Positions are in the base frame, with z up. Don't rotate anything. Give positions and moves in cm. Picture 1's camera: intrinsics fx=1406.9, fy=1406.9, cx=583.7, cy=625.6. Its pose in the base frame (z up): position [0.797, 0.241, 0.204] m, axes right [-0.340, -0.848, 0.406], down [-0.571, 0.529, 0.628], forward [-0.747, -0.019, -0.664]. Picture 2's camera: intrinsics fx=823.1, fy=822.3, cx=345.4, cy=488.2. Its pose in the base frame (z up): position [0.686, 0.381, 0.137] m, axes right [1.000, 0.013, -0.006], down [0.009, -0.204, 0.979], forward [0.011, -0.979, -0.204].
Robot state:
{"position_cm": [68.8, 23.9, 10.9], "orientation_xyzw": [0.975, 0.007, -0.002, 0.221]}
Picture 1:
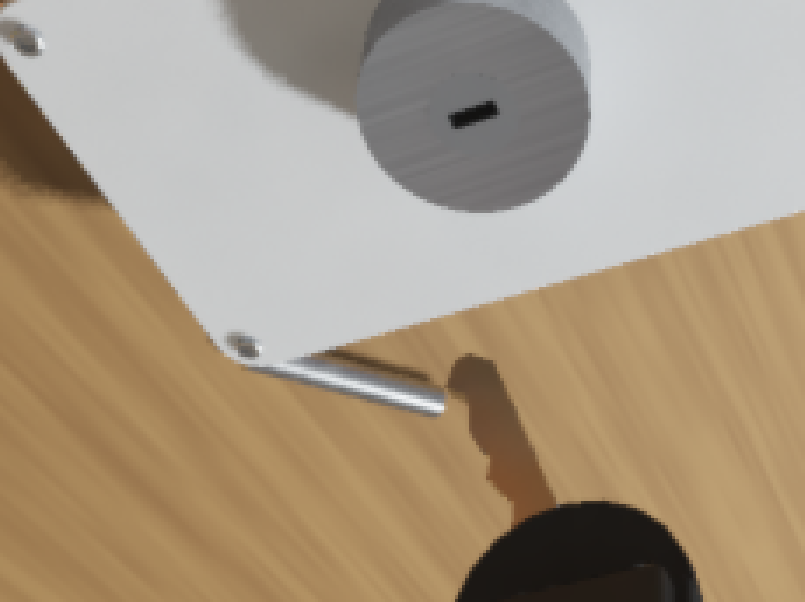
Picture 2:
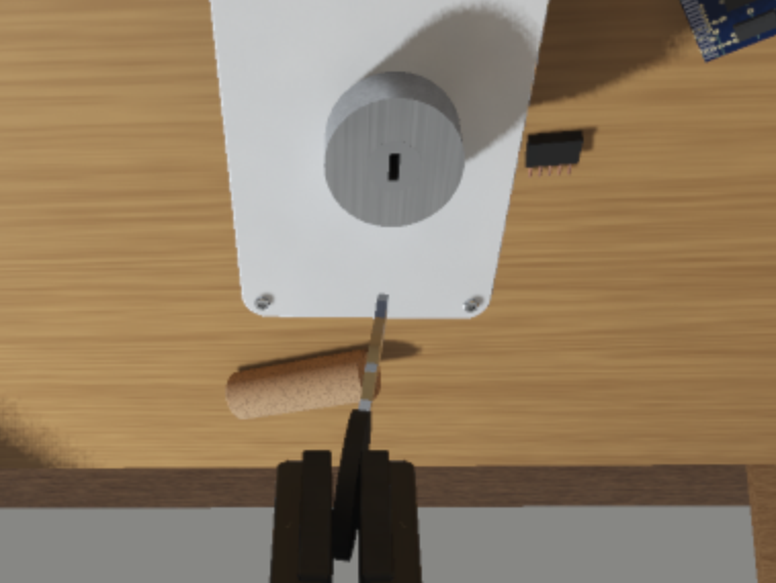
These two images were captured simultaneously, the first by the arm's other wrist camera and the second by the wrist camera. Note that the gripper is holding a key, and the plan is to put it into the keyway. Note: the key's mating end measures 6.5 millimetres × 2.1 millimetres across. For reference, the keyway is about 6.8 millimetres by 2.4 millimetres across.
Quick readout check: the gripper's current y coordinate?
23.9 cm

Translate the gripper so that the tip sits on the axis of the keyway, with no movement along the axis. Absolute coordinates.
[69.2, 23.9, 10.9]
